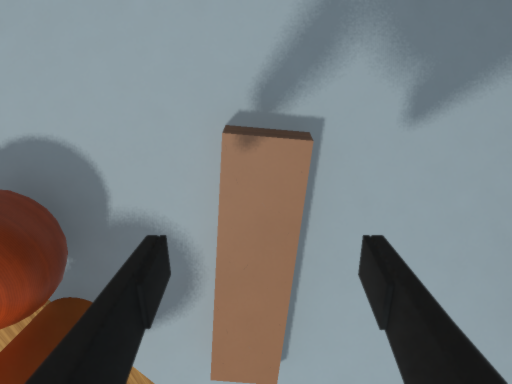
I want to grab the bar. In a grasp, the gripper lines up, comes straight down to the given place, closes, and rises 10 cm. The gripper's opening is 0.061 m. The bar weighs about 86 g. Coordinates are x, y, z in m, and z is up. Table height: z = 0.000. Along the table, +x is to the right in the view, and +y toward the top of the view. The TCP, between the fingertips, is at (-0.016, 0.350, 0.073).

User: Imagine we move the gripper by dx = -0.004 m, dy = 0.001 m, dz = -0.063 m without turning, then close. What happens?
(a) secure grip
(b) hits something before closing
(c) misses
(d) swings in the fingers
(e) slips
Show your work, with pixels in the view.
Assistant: Open fingertips: (190, 179) and (318, 179)
Their height above the table: 0.010 m
Way in: clear.
The fingers overlap it by 0.005 m from their tips.
Width at the pads: 0.040 m
Once gripped, the pads press on it head-on.
Weight: about 86 g
Center of mass: (254, 270), 0.054 m horizontally from the middle of where it's gripped
The pads can hold that.
Answer: a
